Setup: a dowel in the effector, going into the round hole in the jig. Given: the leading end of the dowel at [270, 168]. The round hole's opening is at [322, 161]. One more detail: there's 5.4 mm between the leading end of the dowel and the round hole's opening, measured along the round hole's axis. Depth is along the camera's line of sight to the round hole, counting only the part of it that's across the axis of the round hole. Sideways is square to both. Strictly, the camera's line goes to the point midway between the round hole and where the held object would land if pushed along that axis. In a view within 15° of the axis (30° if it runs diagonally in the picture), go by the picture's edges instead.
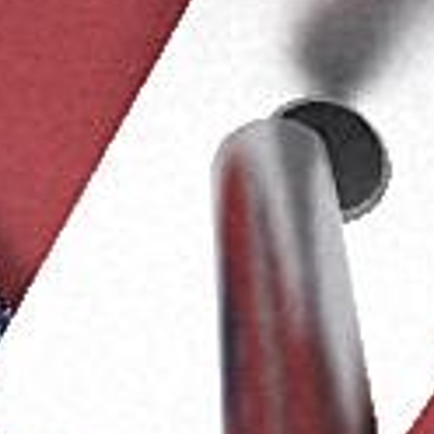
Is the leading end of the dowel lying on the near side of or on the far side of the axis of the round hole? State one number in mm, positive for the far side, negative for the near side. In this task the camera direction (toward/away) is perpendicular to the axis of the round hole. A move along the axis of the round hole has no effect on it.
-0.5
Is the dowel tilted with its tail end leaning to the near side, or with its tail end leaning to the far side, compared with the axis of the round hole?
near side
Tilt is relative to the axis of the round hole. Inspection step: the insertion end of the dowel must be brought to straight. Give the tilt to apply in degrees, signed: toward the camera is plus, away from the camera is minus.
9°
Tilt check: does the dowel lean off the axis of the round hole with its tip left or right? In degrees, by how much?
16° left
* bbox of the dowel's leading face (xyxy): [220, 122, 319, 212]
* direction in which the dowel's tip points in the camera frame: [-0.07, -0.26, 0.96]
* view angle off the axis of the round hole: 31°
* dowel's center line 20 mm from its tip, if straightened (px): [194, 305]
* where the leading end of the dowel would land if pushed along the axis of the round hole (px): [287, 136]
